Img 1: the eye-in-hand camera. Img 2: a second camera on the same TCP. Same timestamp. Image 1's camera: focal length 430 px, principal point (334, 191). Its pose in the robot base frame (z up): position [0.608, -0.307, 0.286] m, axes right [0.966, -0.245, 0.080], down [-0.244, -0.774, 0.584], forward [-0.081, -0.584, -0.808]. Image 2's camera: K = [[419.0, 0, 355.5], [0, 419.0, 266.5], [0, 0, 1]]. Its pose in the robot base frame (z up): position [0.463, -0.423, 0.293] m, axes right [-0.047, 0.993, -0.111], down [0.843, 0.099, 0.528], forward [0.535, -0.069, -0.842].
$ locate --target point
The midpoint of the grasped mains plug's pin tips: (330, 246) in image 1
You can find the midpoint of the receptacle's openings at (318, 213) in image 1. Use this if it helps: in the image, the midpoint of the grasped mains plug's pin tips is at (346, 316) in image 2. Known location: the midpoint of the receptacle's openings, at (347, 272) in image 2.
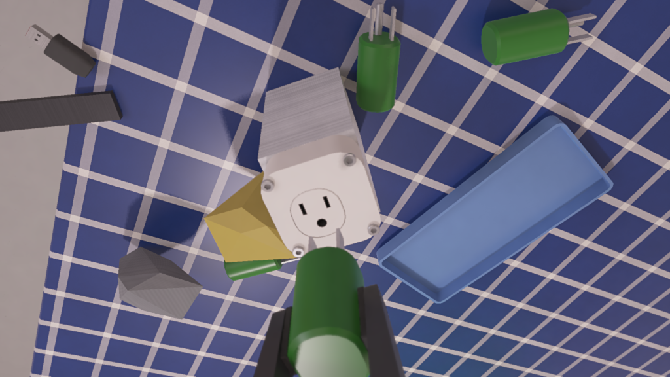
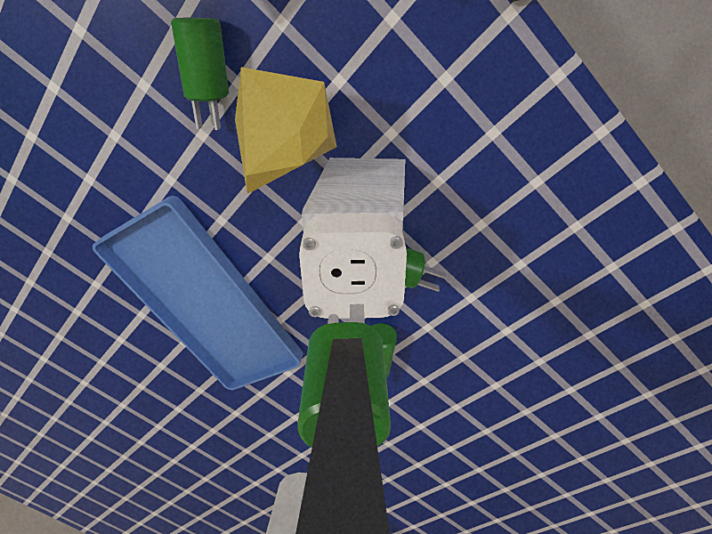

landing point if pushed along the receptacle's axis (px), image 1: (328, 211)
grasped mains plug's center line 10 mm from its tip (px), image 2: (346, 330)
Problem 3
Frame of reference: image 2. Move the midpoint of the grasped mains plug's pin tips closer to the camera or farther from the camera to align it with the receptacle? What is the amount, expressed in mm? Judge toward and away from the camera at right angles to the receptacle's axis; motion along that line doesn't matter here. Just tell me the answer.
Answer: 5.3 mm closer
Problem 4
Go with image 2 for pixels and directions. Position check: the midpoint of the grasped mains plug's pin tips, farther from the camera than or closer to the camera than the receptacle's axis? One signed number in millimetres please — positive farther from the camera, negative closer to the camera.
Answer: 5.3
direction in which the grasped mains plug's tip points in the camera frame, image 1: [-0.01, -0.50, 0.87]
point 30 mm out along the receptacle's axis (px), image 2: (347, 308)
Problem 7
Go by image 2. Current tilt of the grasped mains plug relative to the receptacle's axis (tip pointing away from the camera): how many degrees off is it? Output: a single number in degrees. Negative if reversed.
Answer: 2
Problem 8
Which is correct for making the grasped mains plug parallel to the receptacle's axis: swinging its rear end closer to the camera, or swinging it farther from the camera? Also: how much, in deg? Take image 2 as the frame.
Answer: 2° farther
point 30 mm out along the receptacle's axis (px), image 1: (318, 249)
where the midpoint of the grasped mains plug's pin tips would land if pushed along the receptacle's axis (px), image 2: (347, 281)
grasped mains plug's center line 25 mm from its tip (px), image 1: (330, 284)
